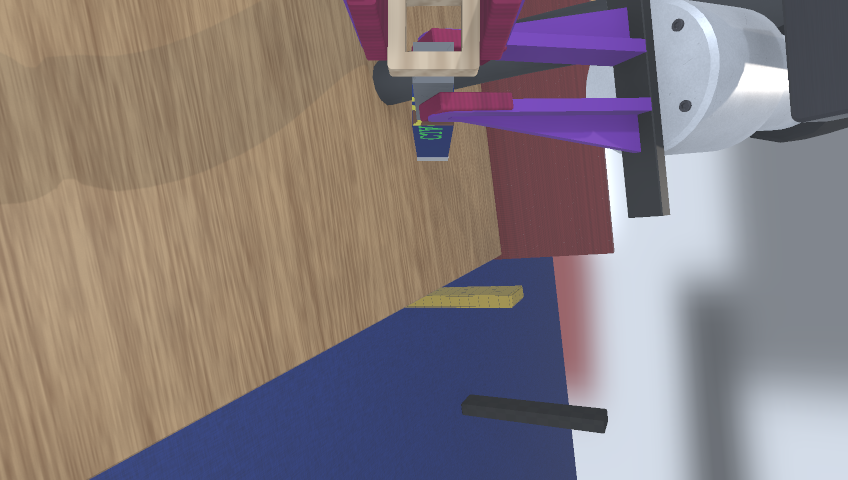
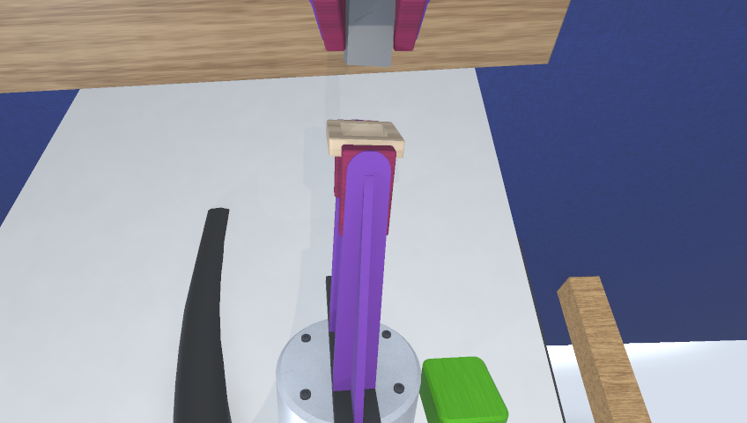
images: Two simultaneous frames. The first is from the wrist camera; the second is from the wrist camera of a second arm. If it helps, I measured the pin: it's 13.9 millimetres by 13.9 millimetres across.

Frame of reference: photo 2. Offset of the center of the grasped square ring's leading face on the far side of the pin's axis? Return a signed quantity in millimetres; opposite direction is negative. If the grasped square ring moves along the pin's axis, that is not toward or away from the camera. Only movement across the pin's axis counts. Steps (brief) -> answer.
Photo 2: leading end at [363, 129], pin at [366, 63]
Photo 1: leading end at [433, 33], pin at [433, 62]
Let g be the gap along the axis, d the offset away from photo 2's camera, and s the offset to the right in photo 2
s ≈ 0.5 mm
In photo 2 it looks 22.1 mm out along the axis: 0.99 g - 0.12 d = 22.1
In photo 1 it looks 0.0 mm across the axis (right is positive): -0.99 d + 0.14 s = 0.0
Solving: g = 22.3 mm, d = 0.1 mm
So: 0.1
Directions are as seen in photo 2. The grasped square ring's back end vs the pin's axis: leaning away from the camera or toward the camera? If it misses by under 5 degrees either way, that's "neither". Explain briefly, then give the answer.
Leading end at [363, 129]
10 mm back along its center line: [361, 156]
If it were straight, that would be at [362, 156]
The difference has a component of 0.0 px toward the camera
At about 0.9 px/mm, that's 0.0 / 0.9 = 0.0 mm
Its back end leans asin(0.0 / 10) = 0° that way
So: neither
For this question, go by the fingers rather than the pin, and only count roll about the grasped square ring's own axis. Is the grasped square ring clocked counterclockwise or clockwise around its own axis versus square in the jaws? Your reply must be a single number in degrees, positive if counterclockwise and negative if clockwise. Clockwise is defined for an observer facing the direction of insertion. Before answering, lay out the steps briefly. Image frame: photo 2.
Across its leading end, its midline runs from [327, 128] to [398, 130]
Square in the fingers, that would run from [327, 128] to [398, 130]
So it's rolled about 0°
So: 0
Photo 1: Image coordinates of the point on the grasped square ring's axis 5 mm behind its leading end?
[433, 24]
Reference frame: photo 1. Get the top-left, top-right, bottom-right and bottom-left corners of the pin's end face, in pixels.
[412, 41], [454, 41], [453, 83], [412, 83]
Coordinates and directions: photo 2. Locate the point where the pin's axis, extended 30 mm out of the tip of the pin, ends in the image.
[361, 150]
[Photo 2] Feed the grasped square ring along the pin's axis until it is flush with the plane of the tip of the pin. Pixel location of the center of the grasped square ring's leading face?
[367, 63]
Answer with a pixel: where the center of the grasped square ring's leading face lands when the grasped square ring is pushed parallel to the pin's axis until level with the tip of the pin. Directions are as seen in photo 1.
[433, 63]
